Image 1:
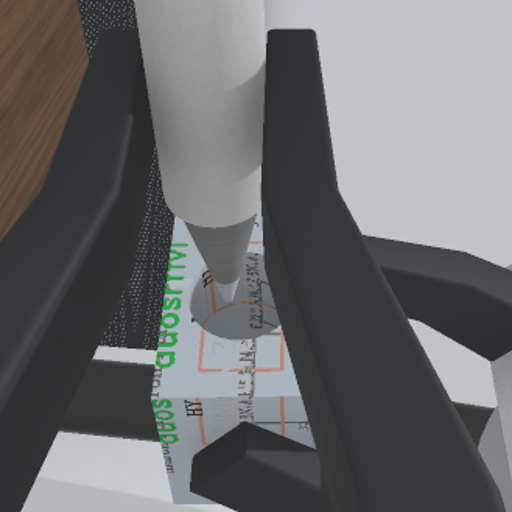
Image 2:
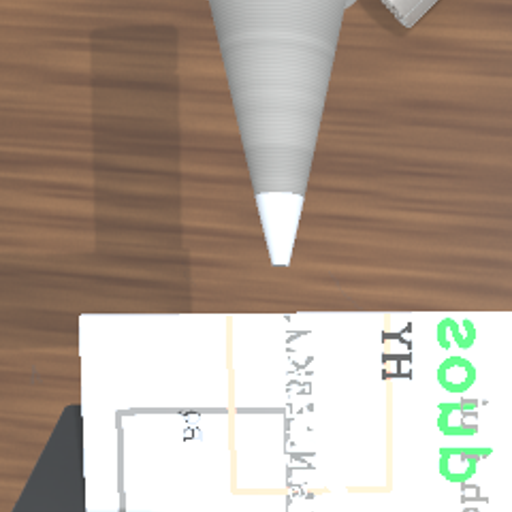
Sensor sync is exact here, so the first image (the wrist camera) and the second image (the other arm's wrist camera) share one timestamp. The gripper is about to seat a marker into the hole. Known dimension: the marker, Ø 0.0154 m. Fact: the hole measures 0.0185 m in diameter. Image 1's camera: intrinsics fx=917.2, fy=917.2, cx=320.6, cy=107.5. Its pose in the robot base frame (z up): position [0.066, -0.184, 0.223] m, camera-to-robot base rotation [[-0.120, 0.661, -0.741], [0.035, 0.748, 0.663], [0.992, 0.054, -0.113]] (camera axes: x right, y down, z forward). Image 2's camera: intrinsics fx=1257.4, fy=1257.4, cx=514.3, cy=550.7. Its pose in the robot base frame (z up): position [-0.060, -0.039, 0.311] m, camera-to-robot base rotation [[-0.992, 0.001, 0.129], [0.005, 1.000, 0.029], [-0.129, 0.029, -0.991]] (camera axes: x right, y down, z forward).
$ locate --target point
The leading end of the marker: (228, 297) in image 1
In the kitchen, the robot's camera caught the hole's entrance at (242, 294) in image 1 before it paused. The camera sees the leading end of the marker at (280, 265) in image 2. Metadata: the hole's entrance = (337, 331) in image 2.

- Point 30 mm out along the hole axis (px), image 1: (232, 172)
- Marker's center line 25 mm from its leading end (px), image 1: (218, 191)
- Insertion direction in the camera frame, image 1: [-0.01, 0.75, 0.67]
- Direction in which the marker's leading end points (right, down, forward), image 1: [-0.01, 0.75, 0.66]
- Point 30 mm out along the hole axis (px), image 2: (330, 7)
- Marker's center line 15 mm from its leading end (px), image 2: (278, 106)
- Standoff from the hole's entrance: 6.4 mm
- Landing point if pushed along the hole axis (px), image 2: (282, 333)
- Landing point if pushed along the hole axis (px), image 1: (230, 321)
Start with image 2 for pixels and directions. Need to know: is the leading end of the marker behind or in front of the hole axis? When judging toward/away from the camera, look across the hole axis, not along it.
Behind
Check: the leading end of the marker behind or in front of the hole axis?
Behind
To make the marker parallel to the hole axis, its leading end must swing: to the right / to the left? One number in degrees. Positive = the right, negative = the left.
1
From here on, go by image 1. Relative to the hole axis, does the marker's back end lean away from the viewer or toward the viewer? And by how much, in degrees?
Away, 1°
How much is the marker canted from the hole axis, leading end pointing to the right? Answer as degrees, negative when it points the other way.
0
